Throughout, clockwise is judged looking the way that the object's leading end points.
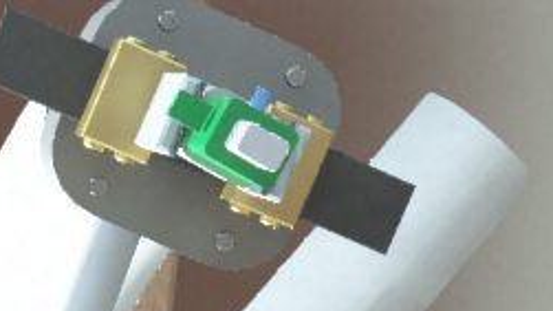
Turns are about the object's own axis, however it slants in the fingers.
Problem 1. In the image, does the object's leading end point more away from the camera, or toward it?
toward
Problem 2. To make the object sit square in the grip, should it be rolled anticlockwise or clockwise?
clockwise
